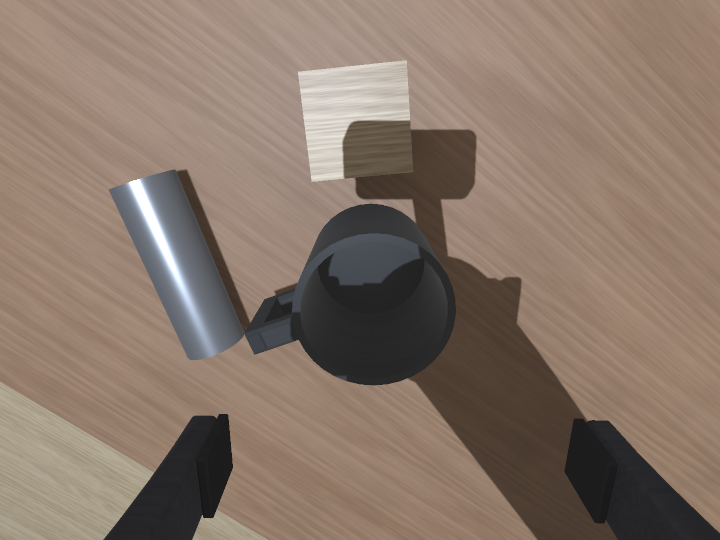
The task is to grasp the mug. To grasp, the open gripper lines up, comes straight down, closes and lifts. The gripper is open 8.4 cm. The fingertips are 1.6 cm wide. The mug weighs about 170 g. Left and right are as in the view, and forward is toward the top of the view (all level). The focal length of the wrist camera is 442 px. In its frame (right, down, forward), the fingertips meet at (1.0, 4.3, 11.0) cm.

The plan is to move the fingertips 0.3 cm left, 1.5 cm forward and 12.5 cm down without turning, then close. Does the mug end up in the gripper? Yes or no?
Yes
